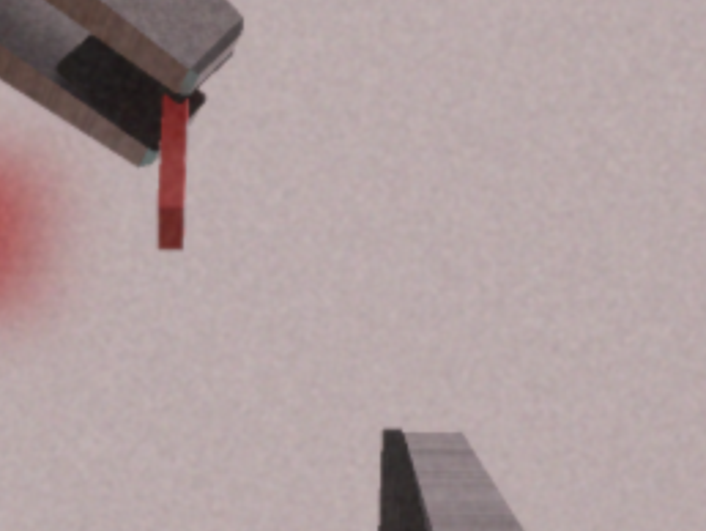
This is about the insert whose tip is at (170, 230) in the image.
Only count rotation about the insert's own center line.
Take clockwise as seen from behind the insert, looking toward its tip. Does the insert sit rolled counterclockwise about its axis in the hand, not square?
No
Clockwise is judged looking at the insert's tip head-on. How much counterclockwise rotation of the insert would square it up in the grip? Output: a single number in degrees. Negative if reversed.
-16
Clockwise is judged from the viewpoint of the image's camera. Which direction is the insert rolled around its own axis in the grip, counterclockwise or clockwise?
Counterclockwise
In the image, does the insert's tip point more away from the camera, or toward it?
Toward
